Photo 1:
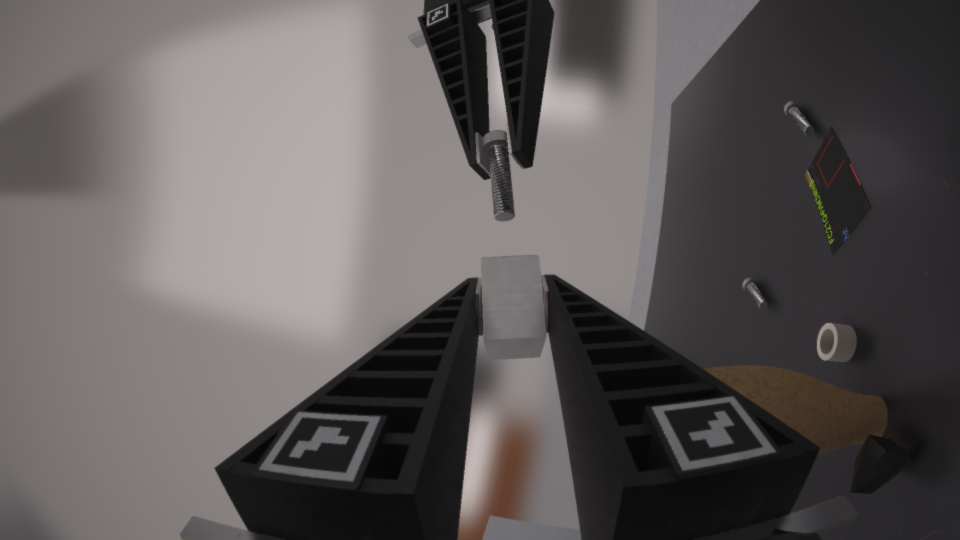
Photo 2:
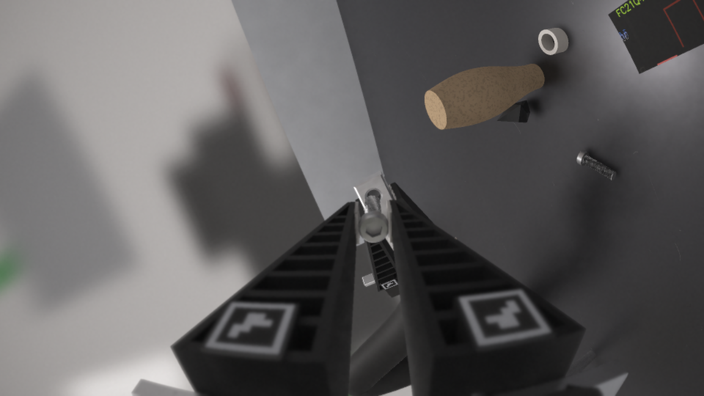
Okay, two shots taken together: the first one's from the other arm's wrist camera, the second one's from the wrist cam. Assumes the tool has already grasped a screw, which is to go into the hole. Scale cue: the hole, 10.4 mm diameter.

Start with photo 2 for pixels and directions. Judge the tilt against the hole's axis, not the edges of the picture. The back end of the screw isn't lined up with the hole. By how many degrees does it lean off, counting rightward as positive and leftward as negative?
+2°
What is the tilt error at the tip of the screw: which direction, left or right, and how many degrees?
Left, 2°
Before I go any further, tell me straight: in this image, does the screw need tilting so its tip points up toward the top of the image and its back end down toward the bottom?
No
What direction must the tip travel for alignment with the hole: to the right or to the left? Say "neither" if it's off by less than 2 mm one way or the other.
neither
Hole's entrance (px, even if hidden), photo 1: x=507, y=274
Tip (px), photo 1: x=504, y=217
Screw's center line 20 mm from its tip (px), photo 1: x=501, y=179
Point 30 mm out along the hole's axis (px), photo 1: x=503, y=215
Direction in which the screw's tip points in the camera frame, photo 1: [0.06, 0.95, -0.30]
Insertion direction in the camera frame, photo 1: [0.04, 0.91, -0.42]
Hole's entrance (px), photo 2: x=373, y=196
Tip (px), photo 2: x=372, y=202
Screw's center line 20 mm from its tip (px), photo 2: x=373, y=212
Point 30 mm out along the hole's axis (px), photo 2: x=373, y=204
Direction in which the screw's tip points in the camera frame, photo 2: [0.03, -0.30, 0.95]
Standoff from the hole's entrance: 30 mm
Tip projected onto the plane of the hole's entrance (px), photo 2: x=373, y=194
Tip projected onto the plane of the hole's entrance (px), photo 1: x=508, y=276
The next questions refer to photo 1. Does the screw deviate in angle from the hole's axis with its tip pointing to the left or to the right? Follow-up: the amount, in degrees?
1° right
